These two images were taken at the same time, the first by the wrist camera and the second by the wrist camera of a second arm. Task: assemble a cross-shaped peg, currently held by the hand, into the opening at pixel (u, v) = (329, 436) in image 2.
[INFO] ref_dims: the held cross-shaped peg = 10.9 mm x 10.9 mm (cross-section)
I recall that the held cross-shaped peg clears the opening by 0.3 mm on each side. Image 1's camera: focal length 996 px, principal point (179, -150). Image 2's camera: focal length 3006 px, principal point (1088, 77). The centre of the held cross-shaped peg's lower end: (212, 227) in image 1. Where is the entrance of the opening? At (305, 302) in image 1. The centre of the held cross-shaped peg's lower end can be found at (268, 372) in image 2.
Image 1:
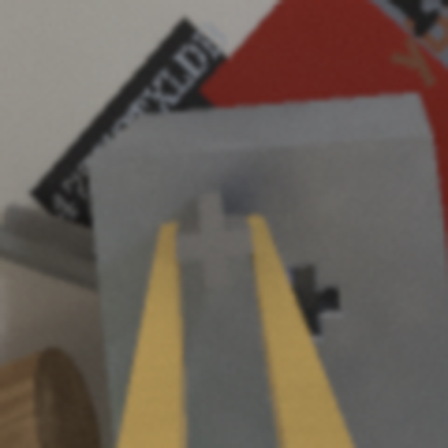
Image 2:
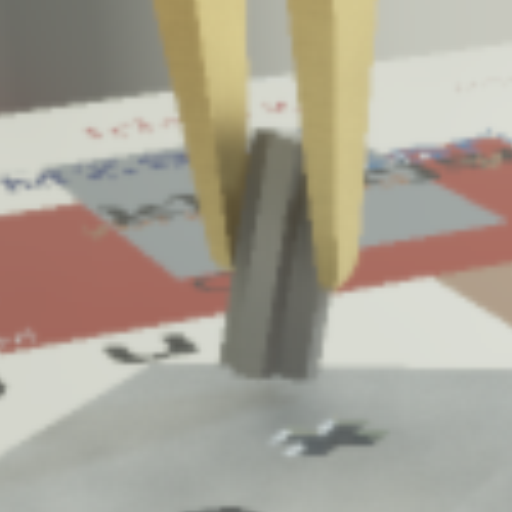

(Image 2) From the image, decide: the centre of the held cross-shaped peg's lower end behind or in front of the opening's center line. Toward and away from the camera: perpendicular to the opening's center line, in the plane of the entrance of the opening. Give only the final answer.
Behind
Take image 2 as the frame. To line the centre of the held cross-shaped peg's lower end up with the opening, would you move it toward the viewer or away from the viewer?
Toward
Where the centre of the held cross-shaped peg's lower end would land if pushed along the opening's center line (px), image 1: (214, 222)
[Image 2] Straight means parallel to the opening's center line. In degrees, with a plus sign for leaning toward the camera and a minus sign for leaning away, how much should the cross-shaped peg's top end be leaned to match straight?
+5°
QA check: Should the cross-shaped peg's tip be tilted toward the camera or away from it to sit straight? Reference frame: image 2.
The tip should be tilted 5° away from the camera.
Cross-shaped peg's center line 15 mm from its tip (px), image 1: (213, 236)
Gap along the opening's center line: 2.9 mm
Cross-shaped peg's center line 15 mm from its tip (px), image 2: (287, 244)
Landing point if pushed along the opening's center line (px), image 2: (270, 396)
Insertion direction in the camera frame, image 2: [0.04, 0.98, 0.20]
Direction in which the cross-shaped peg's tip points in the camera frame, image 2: [-0.16, 0.99, 0.05]
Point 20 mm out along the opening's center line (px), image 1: (297, 353)
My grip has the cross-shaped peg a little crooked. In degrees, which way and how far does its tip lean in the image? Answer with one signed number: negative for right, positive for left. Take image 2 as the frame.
14°
